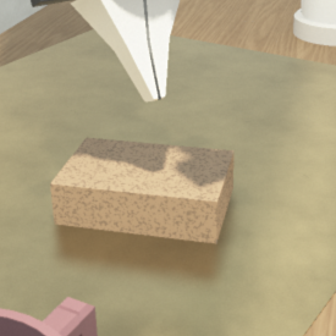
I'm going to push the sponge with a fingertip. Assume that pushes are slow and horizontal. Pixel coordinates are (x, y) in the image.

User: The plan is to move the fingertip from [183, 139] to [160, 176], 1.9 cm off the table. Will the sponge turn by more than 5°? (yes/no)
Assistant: yes

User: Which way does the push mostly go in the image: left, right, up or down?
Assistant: down
